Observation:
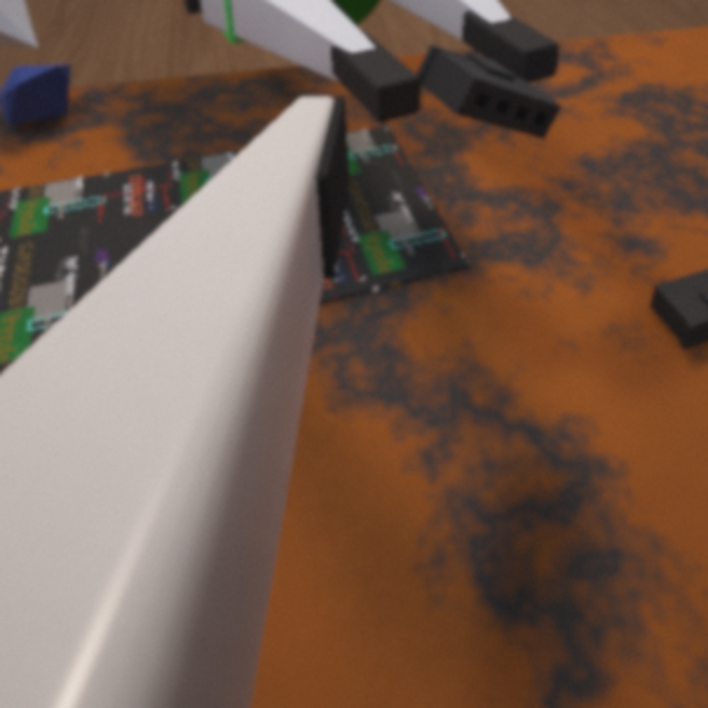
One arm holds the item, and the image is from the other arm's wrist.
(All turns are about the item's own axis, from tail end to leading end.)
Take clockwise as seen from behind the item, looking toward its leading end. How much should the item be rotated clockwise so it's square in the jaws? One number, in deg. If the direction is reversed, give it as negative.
28.6
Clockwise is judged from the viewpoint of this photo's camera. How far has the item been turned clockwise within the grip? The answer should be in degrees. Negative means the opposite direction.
28.6
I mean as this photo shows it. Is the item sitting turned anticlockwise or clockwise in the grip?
Clockwise
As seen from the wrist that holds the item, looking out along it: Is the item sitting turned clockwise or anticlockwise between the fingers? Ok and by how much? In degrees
28.6° anticlockwise
